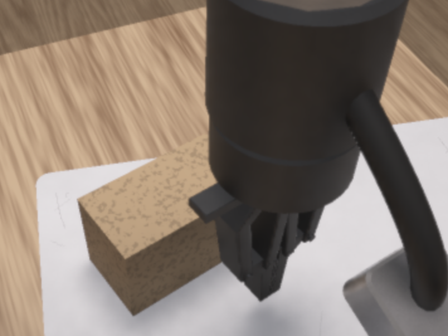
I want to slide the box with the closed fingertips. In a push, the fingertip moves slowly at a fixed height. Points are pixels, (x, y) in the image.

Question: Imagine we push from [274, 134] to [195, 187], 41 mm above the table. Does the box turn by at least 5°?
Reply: No
